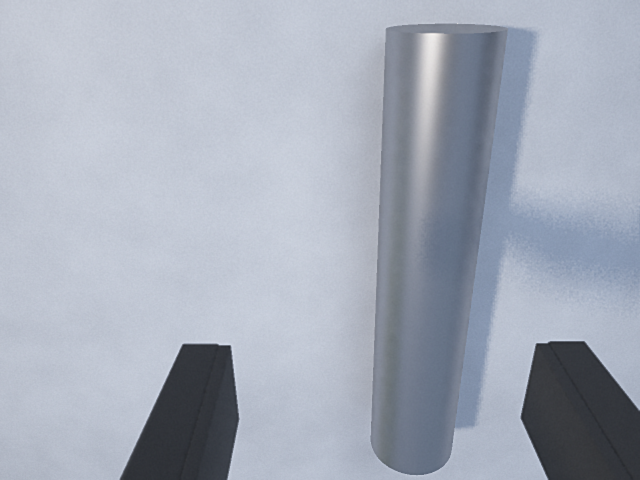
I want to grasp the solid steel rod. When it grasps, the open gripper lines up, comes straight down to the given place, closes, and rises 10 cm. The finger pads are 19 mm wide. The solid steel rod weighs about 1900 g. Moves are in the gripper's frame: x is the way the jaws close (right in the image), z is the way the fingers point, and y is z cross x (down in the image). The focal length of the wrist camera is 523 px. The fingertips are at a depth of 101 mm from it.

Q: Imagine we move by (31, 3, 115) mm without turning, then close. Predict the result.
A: It swings in the fingers, since they grip too far from its center of mass.
